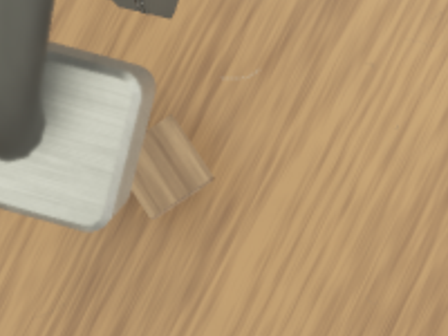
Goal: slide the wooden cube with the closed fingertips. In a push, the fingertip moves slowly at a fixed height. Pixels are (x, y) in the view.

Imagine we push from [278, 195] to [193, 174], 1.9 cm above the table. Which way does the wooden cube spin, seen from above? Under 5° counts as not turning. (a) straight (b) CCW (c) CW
a
